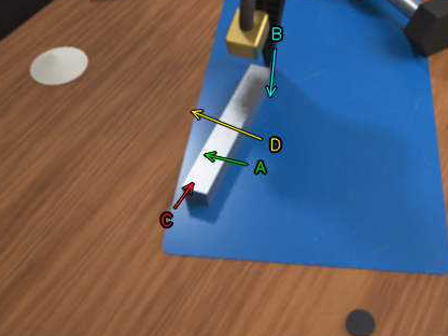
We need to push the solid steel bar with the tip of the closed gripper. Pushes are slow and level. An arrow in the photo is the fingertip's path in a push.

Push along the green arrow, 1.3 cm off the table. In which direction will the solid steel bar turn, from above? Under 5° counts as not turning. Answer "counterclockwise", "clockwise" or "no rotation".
clockwise
